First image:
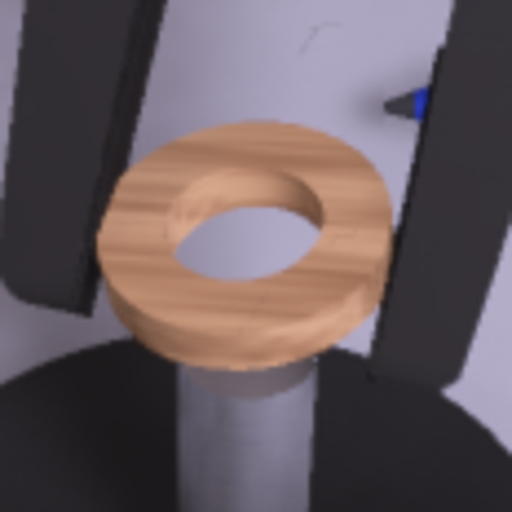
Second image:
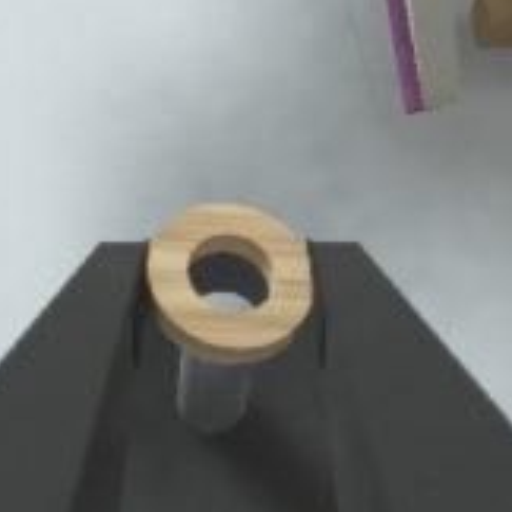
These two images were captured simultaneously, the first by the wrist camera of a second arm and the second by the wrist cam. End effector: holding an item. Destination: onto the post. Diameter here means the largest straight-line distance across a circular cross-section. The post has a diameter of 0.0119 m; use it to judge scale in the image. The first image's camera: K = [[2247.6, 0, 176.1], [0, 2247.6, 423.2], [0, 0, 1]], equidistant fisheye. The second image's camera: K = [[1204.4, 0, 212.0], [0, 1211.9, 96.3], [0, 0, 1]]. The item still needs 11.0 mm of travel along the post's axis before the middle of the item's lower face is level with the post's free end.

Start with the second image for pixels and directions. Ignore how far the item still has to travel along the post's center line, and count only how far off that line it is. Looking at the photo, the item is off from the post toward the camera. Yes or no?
No
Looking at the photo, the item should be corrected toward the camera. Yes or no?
Yes
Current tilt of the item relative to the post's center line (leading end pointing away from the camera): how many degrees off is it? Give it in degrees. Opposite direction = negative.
-8
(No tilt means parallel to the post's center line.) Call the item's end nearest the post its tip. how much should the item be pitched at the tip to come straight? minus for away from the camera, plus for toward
-8°
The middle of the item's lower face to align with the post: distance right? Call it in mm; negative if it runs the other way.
0.4
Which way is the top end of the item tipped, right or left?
It's tipped right.
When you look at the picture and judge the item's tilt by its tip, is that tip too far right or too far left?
The tip is too far left.
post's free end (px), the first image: (247, 350)
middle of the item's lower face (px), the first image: (250, 262)
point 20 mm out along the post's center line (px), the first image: (252, 165)
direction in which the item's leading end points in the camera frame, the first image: [0.13, 0.64, 0.76]
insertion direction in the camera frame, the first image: [0.00, 0.71, 0.70]
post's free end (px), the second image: (222, 327)
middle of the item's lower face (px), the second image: (226, 289)
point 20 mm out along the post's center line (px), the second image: (232, 269)
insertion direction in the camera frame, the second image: [-0.06, 0.56, 0.83]
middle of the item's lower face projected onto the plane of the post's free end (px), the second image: (221, 320)
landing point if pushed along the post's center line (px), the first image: (247, 360)
